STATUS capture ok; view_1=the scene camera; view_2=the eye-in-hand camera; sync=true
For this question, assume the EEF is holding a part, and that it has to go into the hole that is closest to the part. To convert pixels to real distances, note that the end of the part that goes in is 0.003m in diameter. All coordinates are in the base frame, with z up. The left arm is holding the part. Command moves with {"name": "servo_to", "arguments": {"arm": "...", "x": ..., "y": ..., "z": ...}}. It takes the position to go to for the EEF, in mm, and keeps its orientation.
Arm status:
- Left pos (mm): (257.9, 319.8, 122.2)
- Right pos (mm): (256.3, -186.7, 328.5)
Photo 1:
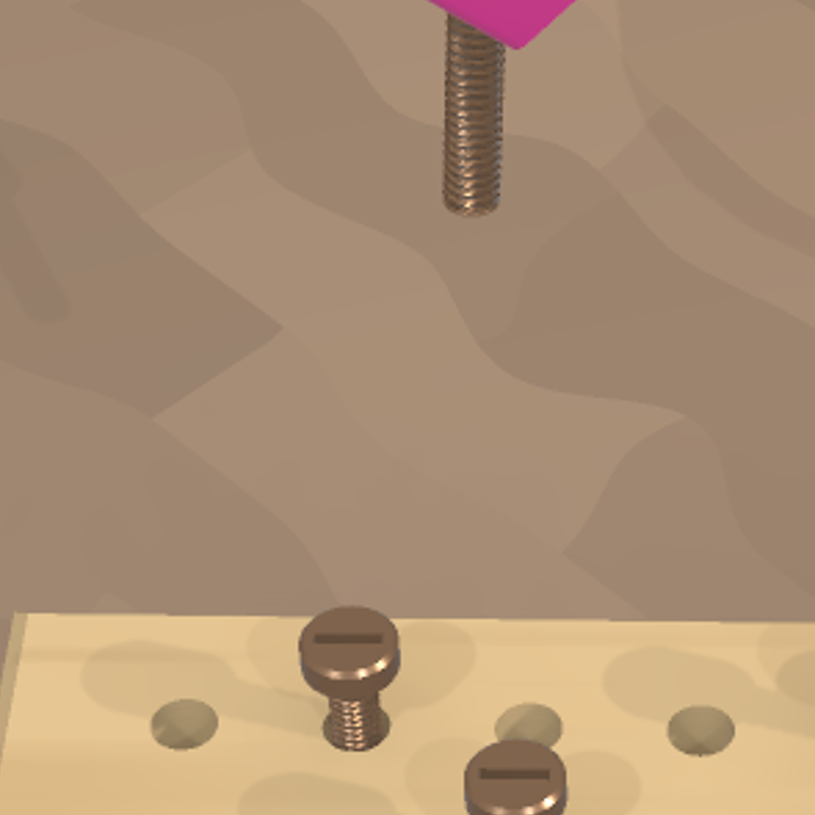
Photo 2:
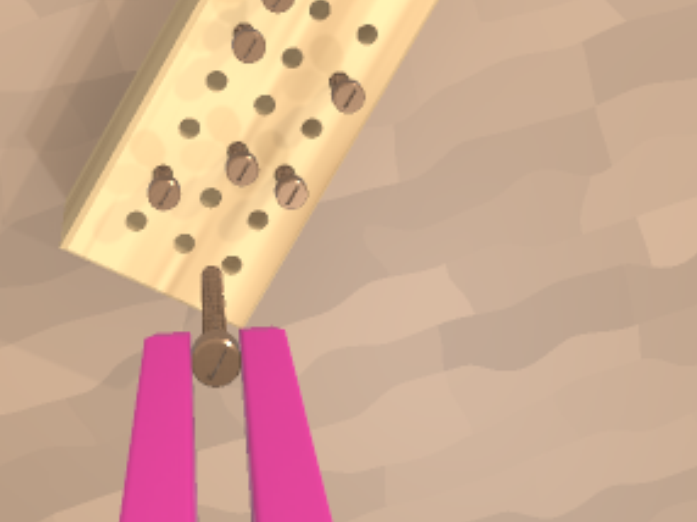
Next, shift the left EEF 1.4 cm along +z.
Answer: {"name": "servo_to", "arguments": {"arm": "left", "x": 257.9, "y": 319.8, "z": 136.2}}
